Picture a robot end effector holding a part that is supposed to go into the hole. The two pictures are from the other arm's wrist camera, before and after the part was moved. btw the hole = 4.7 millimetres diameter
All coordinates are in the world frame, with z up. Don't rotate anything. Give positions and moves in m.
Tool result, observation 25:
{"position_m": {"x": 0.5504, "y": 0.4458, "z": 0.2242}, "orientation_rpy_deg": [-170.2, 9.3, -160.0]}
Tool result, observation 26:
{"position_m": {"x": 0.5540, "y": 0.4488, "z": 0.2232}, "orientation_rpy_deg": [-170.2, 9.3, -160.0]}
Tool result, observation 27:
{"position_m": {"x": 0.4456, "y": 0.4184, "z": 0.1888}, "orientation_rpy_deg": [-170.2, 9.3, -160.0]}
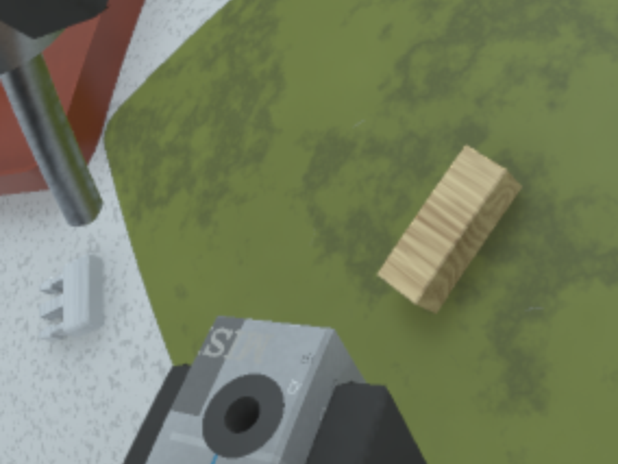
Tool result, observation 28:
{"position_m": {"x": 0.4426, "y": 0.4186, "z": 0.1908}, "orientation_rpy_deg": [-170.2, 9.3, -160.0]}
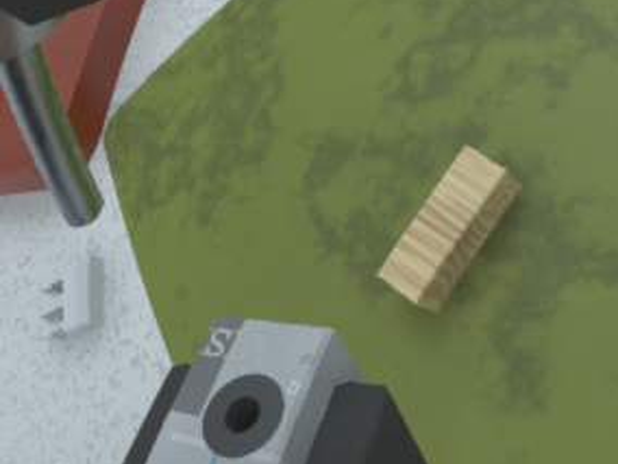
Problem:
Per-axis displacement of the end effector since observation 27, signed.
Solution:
{"x": -0.0030, "y": 0.0002, "z": 0.0020}
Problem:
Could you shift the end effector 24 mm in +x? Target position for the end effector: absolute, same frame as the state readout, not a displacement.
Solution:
{"x": 0.4666, "y": 0.4186, "z": 0.1908}
